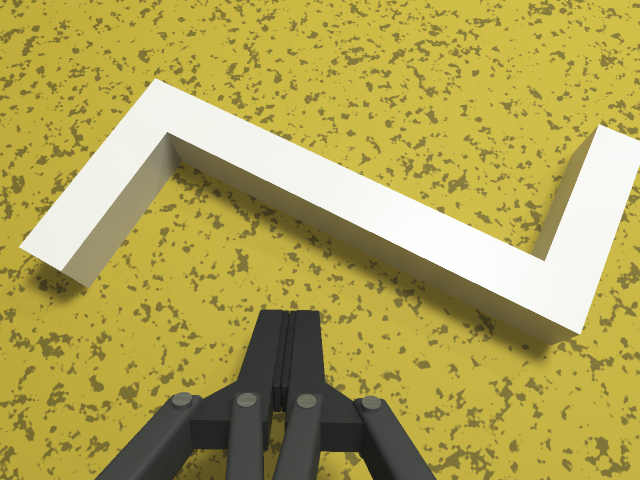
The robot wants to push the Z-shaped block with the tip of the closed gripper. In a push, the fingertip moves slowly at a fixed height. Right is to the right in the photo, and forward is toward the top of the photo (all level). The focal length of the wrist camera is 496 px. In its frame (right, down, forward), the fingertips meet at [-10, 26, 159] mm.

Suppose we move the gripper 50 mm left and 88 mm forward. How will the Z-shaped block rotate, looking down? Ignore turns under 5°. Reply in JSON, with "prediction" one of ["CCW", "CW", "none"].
{"prediction": "CW"}

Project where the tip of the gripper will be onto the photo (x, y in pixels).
[163, 93]

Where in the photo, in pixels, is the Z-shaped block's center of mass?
[344, 206]

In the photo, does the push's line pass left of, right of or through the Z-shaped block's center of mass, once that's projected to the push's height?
Left of it

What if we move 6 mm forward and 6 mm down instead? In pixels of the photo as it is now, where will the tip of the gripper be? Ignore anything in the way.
[291, 309]

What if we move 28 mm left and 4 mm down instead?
[205, 324]

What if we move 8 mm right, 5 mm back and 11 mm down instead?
[314, 343]

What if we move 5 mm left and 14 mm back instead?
[274, 368]
